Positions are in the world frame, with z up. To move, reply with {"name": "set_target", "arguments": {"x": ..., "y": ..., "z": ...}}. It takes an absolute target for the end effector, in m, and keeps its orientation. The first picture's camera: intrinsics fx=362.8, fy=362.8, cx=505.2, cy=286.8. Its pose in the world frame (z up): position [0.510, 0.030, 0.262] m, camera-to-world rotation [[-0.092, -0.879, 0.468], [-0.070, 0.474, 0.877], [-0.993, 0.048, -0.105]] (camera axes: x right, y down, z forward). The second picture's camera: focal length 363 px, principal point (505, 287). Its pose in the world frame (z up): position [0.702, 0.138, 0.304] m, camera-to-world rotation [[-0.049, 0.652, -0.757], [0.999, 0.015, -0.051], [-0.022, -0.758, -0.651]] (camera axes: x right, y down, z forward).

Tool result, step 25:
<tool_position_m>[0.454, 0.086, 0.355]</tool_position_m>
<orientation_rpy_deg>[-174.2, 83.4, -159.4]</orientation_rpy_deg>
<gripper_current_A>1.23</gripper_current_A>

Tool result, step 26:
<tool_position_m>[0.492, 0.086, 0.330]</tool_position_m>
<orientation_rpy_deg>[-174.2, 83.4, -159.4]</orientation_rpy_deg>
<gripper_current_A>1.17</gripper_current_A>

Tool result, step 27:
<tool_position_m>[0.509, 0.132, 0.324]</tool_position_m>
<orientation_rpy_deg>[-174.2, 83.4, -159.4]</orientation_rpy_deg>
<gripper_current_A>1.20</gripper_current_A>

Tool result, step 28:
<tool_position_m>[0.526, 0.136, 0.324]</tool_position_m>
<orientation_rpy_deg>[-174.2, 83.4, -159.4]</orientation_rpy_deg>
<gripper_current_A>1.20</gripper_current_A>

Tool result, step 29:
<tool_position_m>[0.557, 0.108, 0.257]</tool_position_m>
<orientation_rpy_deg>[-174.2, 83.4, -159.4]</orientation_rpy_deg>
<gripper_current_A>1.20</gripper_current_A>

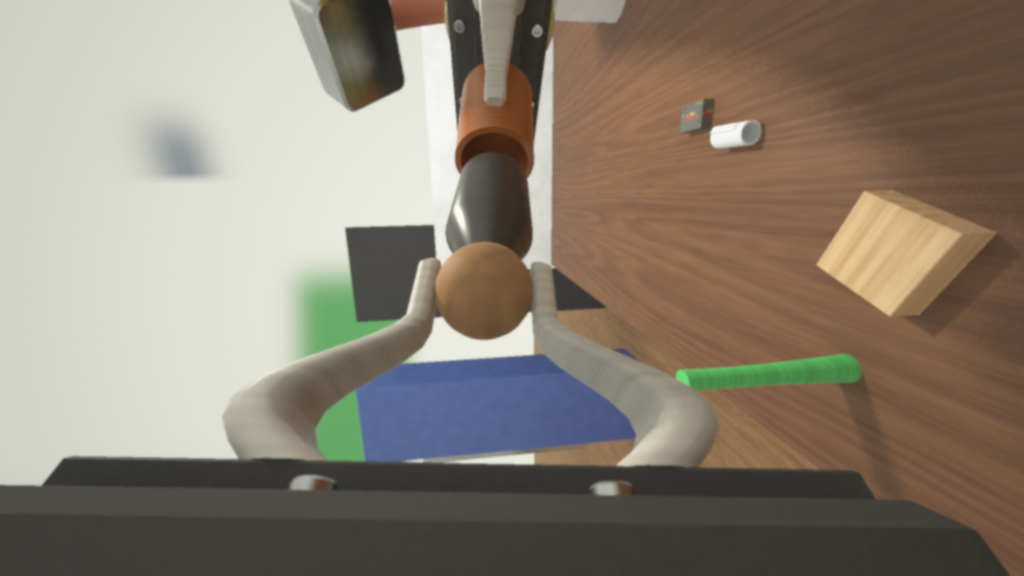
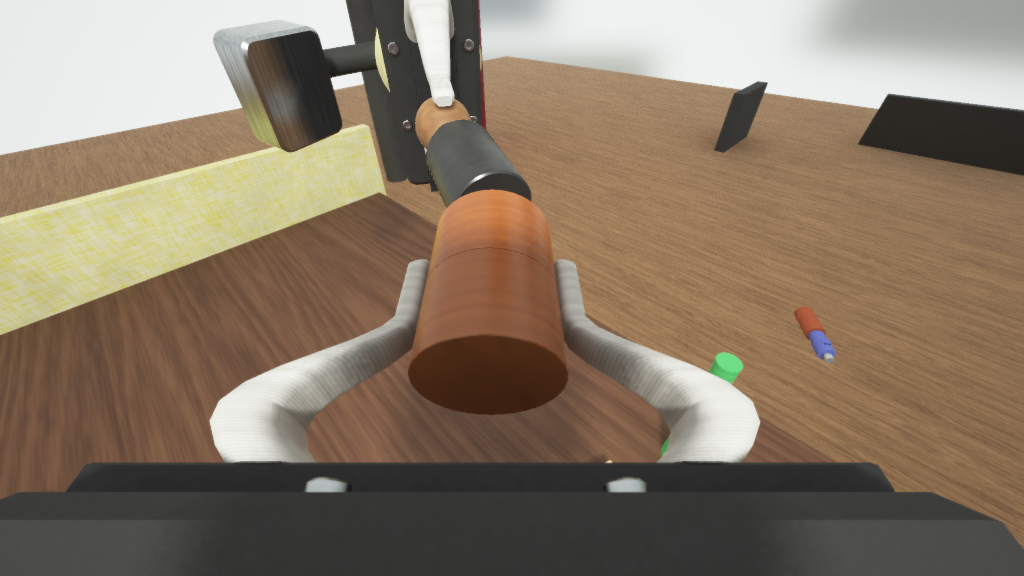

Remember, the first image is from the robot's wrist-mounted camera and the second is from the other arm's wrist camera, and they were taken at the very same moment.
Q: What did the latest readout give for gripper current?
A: 1.20 A
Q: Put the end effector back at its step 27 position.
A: {"name": "set_target", "arguments": {"x": 0.509, "y": 0.132, "z": 0.324}}
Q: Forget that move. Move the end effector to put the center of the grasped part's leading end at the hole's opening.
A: {"name": "set_target", "arguments": {"x": 0.570, "y": 0.109, "z": 0.256}}
